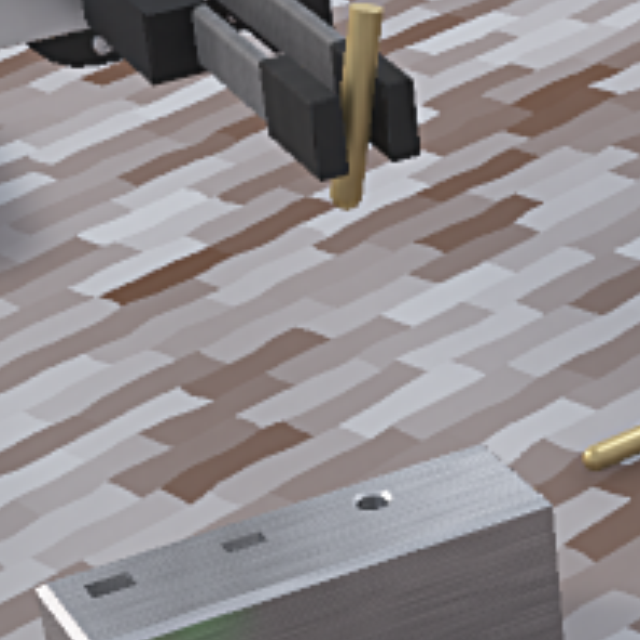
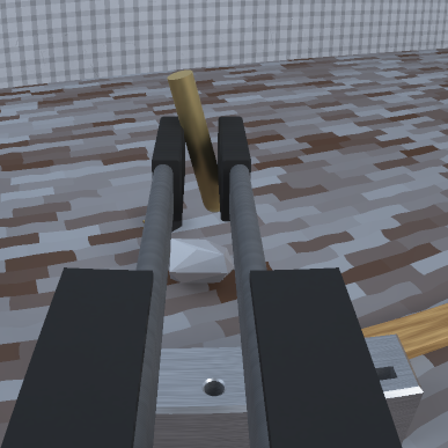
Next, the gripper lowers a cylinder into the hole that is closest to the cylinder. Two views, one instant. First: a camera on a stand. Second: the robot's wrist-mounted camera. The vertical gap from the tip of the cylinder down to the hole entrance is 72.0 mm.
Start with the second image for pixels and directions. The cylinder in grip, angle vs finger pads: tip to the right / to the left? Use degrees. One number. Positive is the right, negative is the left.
14

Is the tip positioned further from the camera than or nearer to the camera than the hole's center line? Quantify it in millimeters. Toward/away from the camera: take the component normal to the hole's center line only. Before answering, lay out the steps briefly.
The second image: tip at x=217, y=210, hole at x=214, y=387
The first image: tip at x=344, y=209, hole at x=372, y=500
Let g be the gap along the axis, d the offset away from the second image's camera, and s the offset to the right in the second image
s ≈ -0.1 mm
In the second image it looks 50.5 mm out along the axis: 0.65 g + 0.76 d = 50.5
In the first image it looks 60.3 mm out along the axis: 0.87 g - 0.47 d - 0.15 s = 60.3
Solving: g = 71.9 mm, d = 4.9 mm
=> Further, 4.9 mm

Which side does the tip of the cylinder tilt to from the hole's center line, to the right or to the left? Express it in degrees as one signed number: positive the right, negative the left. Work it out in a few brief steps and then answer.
Tip at x=217, y=210
30 mm back along its center line: x=191, y=116
If it were straight, that would be at x=218, y=112
The difference has a component of 27.4 px to the left
At about 3.75 px/mm, that's 27.4 / 3.75 = 7.3 mm
Its upper end leans asin(7.3 / 30) = 14° that way, so its tip points to the right
=> 14

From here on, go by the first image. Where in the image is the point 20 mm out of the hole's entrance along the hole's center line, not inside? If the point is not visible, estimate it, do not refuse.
x=362, y=421

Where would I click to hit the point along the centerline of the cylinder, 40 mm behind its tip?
x=365, y=17

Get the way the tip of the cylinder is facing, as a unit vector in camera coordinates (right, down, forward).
[-0.14, 0.87, 0.46]

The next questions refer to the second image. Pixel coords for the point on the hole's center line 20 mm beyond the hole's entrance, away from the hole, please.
x=215, y=349

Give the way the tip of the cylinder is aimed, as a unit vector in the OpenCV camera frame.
[0.24, 0.90, 0.35]

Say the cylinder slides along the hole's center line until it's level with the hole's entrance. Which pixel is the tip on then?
x=214, y=376

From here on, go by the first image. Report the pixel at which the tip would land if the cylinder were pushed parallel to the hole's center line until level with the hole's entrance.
x=381, y=510

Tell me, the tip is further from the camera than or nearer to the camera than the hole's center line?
Nearer

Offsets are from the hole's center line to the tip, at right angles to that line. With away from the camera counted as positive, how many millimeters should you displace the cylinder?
5.0 mm

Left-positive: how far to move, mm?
1.7 mm

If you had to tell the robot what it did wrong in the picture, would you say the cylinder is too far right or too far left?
I'd say it's too far right.
